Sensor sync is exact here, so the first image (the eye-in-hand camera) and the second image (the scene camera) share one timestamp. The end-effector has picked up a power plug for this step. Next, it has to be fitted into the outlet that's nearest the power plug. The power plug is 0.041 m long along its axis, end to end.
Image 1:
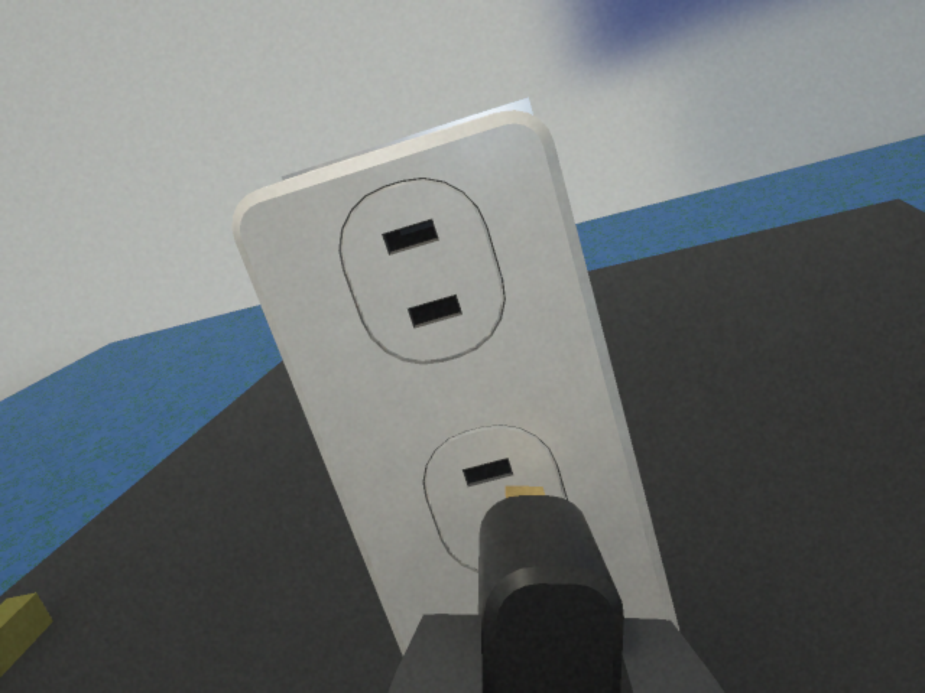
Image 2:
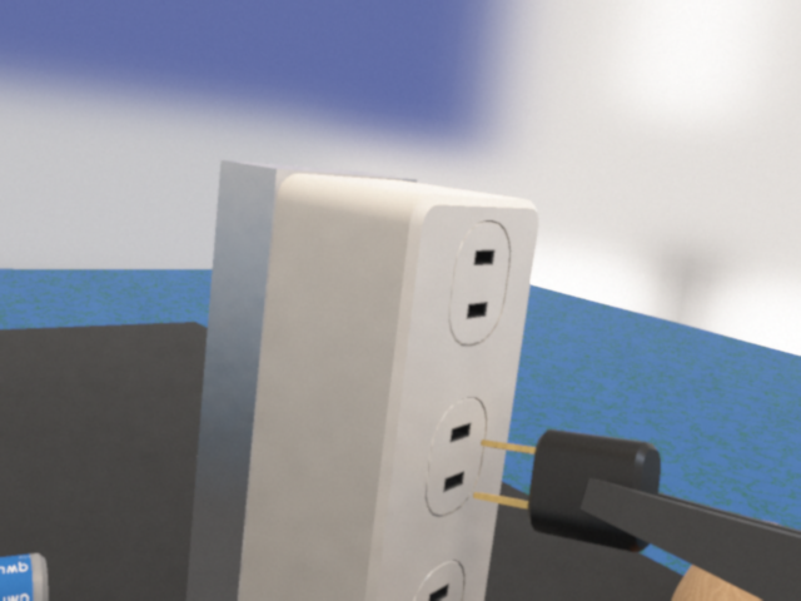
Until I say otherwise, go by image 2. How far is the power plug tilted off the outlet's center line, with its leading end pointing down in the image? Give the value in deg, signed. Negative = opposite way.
10

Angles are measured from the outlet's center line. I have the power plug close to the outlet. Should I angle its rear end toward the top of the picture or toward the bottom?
Bottom

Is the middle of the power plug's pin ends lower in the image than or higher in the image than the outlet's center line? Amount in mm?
Lower, 0.6 mm

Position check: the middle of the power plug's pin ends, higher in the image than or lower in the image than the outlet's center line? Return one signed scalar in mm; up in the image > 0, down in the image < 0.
-0.6

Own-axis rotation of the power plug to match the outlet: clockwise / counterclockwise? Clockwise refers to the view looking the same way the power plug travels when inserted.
Counterclockwise

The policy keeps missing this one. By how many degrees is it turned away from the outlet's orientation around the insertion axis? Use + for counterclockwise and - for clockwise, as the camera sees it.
-18°

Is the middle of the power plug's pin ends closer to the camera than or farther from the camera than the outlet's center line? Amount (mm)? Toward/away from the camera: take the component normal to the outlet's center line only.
Farther, 4.2 mm
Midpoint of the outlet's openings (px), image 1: [497, 503]
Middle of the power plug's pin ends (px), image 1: [522, 525]
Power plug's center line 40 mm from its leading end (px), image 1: [552, 664]
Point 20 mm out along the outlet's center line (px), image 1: [501, 573]
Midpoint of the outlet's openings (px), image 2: [457, 457]
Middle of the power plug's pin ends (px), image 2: [482, 469]
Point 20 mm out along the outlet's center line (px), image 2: [527, 484]
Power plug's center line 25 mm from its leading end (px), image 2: [578, 485]
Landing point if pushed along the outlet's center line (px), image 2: [464, 462]
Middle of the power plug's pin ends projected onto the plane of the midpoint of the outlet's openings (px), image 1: [521, 508]

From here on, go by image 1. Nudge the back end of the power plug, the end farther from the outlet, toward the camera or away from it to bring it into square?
Away from it

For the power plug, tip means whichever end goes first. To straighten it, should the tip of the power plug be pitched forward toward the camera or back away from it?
The tip should be pitched forward toward the camera.
